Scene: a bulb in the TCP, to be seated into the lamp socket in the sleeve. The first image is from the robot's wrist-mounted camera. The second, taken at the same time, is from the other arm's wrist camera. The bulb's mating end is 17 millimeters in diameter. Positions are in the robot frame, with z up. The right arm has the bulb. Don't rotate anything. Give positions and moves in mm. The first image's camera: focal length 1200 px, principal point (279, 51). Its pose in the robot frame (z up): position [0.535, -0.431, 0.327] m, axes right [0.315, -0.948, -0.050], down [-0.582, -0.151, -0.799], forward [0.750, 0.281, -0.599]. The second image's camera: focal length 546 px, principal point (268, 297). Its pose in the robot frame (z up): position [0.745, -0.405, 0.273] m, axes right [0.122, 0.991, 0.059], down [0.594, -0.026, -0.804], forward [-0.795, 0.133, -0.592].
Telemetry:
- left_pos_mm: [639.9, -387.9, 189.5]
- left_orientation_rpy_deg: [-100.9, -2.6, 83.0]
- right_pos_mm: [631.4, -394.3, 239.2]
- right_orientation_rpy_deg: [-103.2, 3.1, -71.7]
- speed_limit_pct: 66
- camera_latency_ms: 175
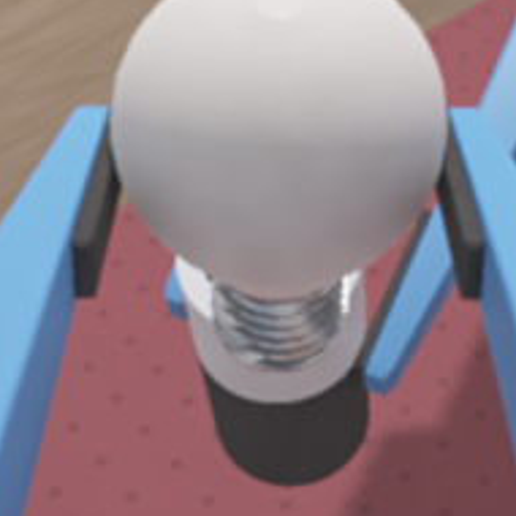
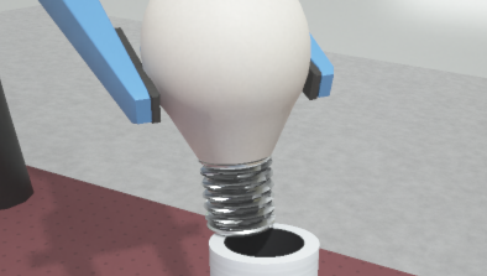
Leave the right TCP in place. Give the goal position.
[631.4, -394.3, 239.2]
